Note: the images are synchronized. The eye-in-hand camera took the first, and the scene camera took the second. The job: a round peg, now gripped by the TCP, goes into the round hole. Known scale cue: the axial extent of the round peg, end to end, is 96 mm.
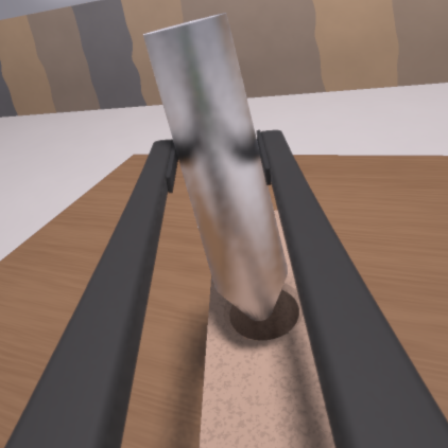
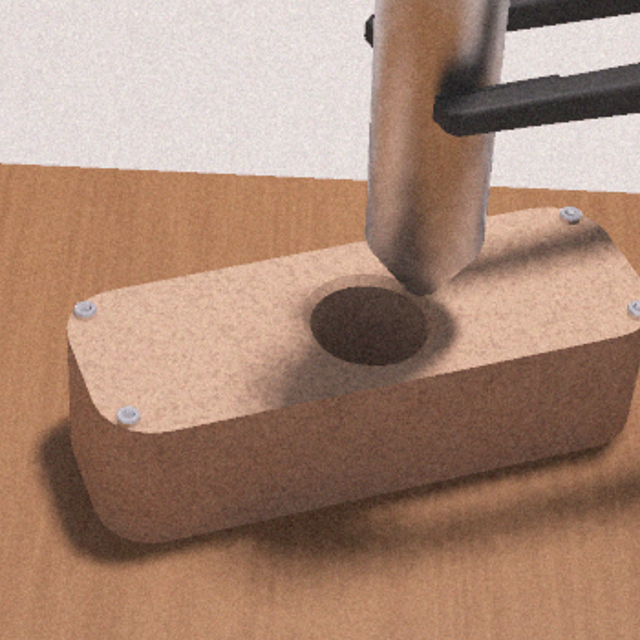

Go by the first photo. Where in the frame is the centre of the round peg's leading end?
(260, 312)
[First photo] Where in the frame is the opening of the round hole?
(263, 307)
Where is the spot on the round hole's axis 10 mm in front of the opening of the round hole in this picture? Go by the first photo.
(258, 284)
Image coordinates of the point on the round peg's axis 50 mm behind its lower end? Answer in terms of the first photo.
(223, 173)
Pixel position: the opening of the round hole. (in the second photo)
(369, 318)
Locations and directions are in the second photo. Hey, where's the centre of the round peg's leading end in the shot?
(420, 282)
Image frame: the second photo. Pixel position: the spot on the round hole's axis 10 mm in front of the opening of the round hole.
(373, 282)
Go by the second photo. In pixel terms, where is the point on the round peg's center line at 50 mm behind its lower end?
(434, 100)
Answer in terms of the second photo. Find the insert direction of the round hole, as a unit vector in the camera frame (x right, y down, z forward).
[0.01, 0.75, 0.67]
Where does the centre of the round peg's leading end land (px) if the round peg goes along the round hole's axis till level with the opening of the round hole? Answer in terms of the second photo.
(417, 310)
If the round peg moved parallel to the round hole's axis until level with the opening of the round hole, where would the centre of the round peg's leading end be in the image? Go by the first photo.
(263, 331)
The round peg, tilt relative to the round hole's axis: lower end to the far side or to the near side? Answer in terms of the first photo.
near side
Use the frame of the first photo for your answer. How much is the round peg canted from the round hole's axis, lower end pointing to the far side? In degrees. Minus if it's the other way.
-4
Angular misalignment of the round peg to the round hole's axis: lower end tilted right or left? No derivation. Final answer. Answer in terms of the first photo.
right
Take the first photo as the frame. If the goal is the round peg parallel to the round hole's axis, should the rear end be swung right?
yes
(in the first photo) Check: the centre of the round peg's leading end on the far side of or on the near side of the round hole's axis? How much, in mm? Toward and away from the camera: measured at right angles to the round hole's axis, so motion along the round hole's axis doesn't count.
near side, 10.4 mm
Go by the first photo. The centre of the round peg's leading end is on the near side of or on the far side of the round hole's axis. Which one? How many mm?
near side, 10.4 mm
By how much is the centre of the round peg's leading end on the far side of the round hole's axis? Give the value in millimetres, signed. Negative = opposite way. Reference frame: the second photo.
4.2
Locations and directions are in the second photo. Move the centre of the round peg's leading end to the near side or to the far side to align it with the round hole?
near side
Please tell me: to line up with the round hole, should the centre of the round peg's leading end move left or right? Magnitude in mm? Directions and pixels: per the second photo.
left, 9.6 mm
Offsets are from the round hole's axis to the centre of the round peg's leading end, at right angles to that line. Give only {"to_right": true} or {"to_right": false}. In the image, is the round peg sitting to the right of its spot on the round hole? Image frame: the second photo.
{"to_right": true}
